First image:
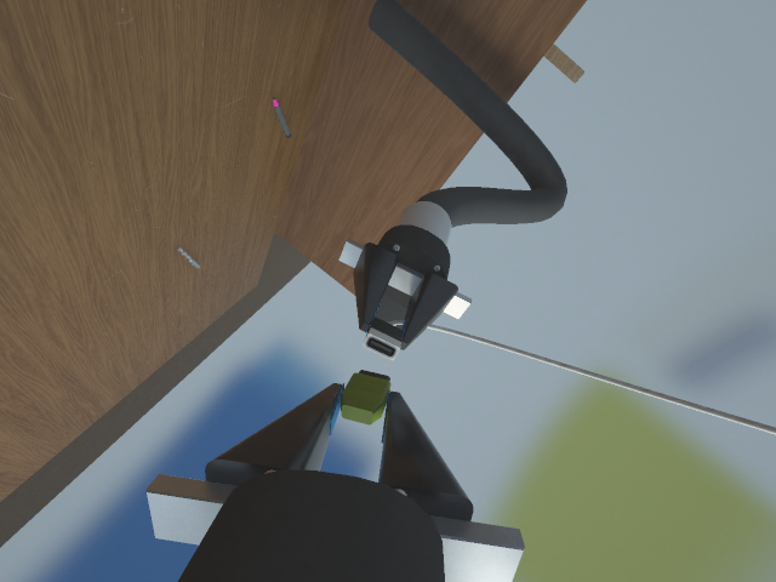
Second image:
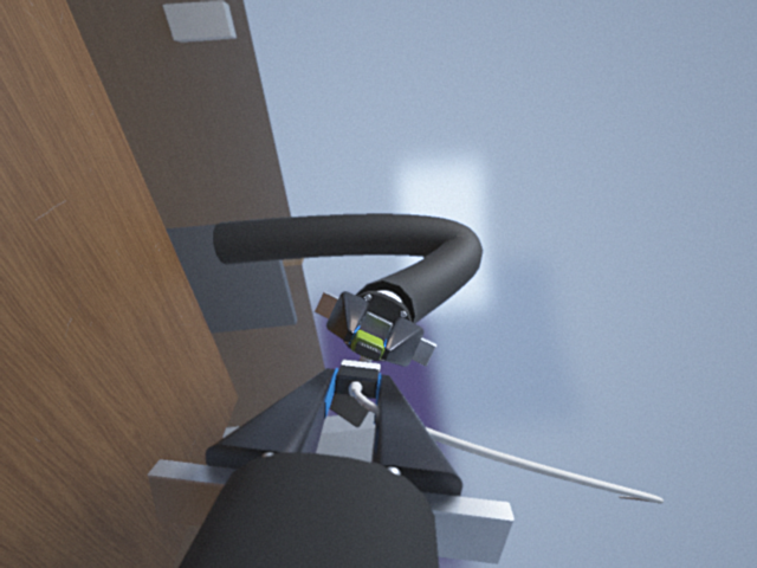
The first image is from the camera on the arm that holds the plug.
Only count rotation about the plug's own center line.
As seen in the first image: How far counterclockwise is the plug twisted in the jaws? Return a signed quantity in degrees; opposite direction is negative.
0
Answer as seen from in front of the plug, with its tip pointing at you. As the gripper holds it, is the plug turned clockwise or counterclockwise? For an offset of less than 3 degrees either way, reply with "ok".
ok
